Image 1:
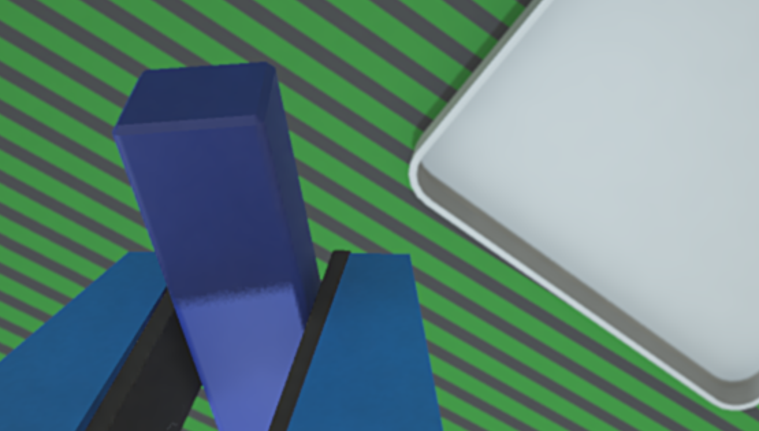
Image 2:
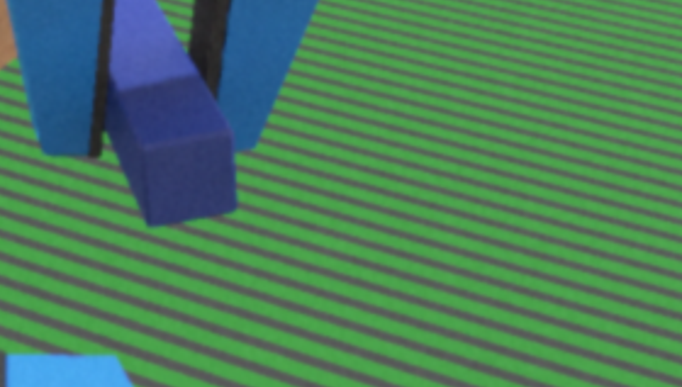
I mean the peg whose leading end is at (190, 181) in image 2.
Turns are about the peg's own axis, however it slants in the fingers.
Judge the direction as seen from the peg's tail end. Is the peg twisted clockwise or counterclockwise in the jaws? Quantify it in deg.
Clockwise, 10 degrees
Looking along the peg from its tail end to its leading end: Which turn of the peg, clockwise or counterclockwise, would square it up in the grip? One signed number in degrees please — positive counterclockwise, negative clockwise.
10
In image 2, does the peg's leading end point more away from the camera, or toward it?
Toward
